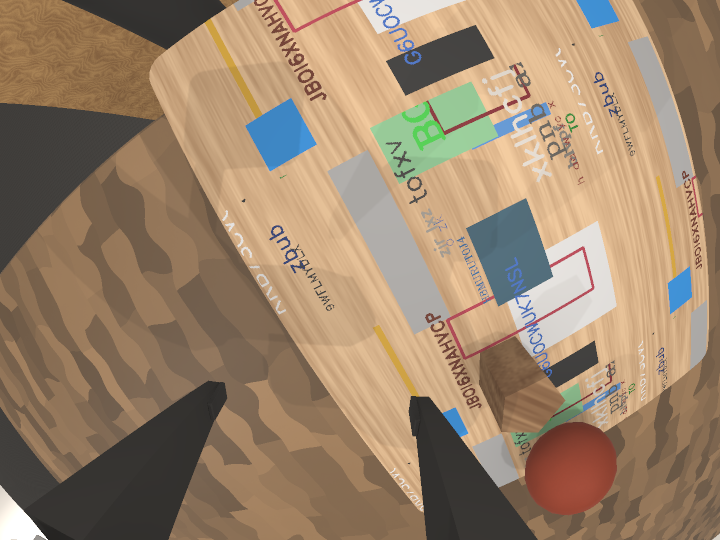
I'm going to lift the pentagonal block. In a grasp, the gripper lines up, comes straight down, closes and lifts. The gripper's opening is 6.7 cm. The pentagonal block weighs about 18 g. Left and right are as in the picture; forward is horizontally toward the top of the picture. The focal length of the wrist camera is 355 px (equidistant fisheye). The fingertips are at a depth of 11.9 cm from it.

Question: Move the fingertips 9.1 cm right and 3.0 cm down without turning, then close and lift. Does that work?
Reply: No.
